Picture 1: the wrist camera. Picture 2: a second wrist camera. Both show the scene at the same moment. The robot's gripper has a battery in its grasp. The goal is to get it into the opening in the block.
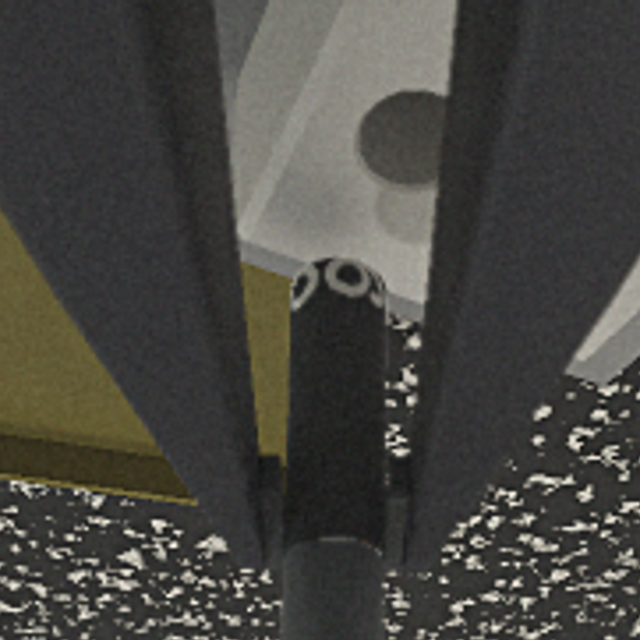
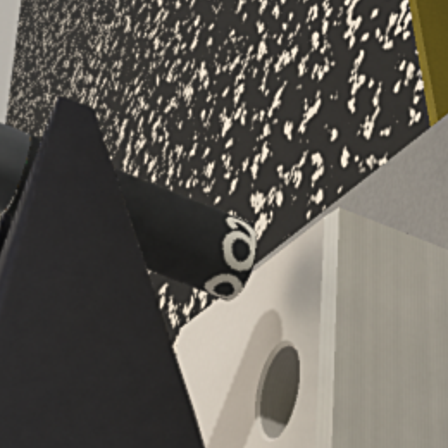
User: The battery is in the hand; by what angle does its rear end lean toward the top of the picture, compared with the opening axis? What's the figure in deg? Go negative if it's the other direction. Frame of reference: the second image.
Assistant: 0

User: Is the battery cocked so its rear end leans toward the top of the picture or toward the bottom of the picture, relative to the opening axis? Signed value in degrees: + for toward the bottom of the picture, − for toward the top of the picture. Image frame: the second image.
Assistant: 0

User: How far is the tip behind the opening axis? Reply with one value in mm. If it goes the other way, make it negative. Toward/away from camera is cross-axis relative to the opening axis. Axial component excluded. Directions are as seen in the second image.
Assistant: 4

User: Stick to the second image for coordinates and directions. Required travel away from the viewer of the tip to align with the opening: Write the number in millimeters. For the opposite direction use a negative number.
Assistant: -4

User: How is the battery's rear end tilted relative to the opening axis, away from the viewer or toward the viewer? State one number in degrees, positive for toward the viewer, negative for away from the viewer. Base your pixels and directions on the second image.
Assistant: 1

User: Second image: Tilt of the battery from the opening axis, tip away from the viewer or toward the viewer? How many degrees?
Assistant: 1 degree away
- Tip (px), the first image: [339, 290]
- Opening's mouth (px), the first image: [413, 143]
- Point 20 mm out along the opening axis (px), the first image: [415, 324]
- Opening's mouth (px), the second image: [276, 389]
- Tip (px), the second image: [239, 261]
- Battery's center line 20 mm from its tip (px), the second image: [100, 206]
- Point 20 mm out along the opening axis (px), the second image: [128, 332]
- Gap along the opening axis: 7 mm
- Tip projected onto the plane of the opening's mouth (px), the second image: [290, 281]
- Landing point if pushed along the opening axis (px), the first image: [339, 232]
